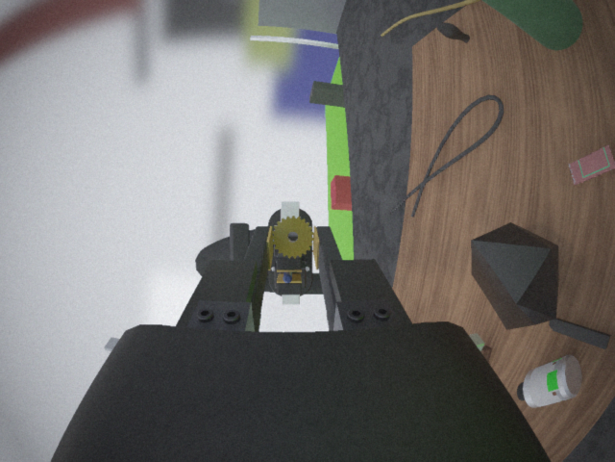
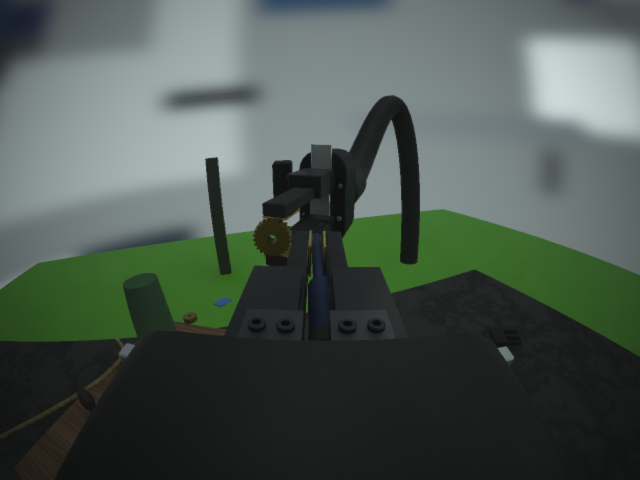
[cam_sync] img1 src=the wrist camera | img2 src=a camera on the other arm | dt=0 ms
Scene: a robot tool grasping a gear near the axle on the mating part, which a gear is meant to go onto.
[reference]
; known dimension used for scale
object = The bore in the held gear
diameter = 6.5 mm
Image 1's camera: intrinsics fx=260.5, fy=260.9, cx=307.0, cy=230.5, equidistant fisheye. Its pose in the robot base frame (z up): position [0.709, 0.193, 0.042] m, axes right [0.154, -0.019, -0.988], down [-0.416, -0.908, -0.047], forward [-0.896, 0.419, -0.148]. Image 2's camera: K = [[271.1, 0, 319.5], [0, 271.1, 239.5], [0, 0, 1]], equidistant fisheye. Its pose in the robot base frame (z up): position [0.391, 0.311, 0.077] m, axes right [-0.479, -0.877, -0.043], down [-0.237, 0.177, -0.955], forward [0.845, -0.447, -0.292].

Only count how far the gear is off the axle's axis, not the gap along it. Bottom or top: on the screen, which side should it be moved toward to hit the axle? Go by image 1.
bottom

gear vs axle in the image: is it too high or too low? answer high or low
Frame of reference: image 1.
high

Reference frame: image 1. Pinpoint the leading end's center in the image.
(293, 236)

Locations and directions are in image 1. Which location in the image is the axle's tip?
(287, 279)

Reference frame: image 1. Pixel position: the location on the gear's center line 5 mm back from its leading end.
(293, 236)

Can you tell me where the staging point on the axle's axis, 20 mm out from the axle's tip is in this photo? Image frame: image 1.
(286, 285)

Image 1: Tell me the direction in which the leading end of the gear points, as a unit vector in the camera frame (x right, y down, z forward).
[-0.02, -0.04, 1.00]

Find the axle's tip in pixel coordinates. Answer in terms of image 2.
(315, 236)

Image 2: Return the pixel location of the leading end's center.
(271, 239)

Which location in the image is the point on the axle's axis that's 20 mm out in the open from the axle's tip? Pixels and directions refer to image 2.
(314, 226)

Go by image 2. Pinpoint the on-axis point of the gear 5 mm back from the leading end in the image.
(272, 236)

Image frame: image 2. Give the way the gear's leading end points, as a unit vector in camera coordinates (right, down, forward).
[0.03, 0.41, -0.91]

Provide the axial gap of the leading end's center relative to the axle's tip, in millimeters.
5.2

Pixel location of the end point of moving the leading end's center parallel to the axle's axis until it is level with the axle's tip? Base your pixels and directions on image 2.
(270, 242)

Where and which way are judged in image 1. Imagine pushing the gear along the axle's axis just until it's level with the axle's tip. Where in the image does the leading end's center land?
(293, 235)
